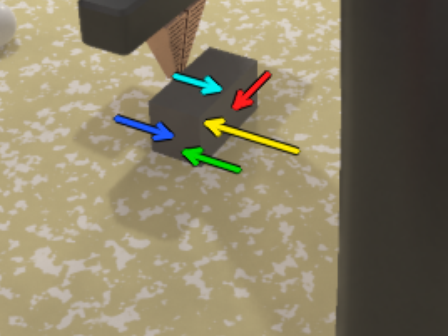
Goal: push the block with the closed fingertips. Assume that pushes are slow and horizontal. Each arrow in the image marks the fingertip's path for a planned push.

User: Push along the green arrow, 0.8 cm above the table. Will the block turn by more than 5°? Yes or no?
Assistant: Yes
